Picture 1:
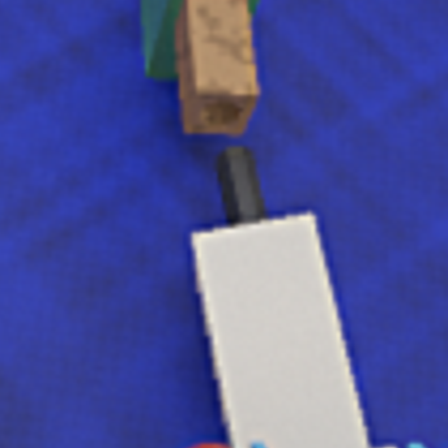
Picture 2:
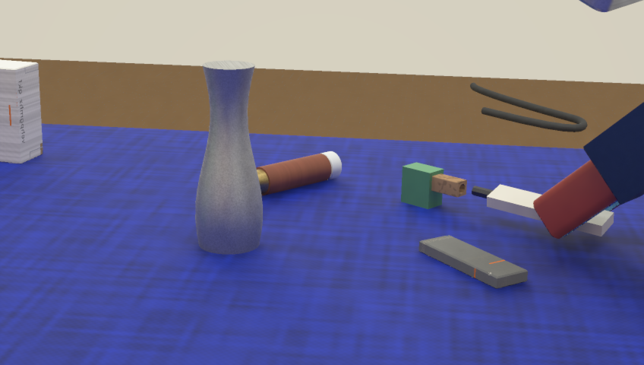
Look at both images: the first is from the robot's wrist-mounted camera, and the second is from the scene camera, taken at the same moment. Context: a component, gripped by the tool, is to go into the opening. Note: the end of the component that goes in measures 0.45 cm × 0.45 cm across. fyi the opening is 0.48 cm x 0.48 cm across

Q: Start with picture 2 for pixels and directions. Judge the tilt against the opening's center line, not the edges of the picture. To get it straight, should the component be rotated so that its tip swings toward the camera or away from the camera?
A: Away from the camera

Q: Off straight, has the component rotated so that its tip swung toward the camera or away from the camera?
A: Toward the camera

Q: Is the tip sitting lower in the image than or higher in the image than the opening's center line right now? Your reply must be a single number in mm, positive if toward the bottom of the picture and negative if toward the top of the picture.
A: -1

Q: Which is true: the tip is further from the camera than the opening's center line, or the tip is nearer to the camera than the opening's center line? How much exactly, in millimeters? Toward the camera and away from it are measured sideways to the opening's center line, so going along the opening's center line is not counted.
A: further, 1 mm

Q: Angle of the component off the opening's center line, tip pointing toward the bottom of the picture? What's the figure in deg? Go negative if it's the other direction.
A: 0
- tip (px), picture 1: (233, 156)
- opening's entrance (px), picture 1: (220, 114)
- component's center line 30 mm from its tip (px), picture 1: (283, 385)
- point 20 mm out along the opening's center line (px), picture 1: (234, 254)
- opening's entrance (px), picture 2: (462, 188)
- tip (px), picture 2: (473, 190)
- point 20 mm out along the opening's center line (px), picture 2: (495, 197)
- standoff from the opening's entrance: 6 mm
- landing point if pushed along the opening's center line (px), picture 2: (463, 187)
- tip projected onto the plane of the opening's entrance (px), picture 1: (228, 113)

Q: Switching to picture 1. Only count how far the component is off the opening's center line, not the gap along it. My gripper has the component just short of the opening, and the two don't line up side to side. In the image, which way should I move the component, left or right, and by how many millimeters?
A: Left, 1 mm

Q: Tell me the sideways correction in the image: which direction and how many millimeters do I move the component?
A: Left, 1 mm
